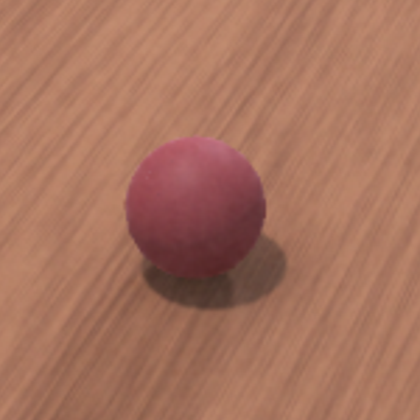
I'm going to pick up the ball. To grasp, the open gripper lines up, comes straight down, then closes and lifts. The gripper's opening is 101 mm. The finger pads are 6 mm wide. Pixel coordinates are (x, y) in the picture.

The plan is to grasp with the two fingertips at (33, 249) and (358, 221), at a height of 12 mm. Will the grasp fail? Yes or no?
No
